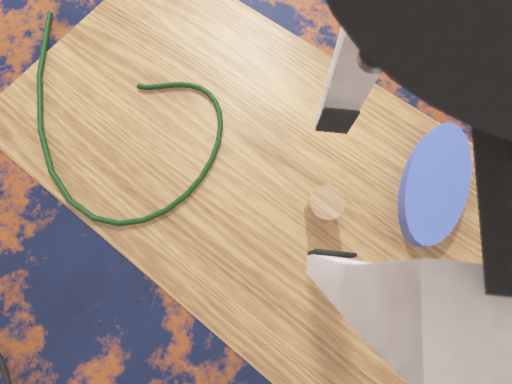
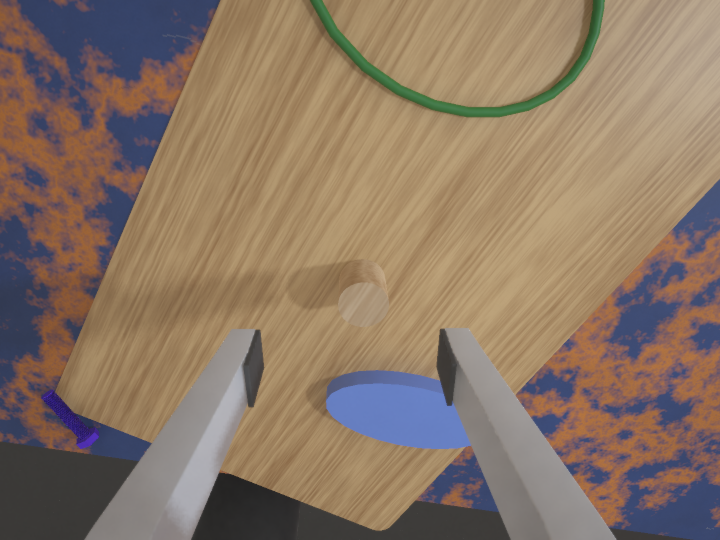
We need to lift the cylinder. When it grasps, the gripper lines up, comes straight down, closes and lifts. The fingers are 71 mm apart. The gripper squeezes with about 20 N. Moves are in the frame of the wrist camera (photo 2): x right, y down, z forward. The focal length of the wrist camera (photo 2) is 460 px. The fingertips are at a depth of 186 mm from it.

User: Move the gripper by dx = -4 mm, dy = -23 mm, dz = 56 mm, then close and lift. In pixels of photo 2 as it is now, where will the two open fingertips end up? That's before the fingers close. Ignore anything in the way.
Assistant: [277, 286] and [412, 285]

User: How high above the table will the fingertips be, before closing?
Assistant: 24 mm

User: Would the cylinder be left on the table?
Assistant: No

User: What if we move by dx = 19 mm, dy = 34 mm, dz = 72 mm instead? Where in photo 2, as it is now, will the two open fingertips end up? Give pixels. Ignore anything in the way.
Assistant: [323, 388] and [449, 387]

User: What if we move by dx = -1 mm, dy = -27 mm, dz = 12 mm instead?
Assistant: [266, 281] and [430, 280]

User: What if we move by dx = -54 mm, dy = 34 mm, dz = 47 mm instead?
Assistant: [174, 400] and [315, 399]

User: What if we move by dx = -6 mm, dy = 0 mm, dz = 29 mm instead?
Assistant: [263, 338] and [415, 337]

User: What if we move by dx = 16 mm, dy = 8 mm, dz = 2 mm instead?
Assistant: [302, 367] and [475, 366]

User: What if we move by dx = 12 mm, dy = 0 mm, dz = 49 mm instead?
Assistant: [306, 332] and [444, 331]

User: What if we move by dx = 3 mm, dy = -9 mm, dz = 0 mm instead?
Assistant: [268, 326] and [443, 325]

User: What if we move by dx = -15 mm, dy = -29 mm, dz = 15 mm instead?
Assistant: [235, 277] and [397, 276]
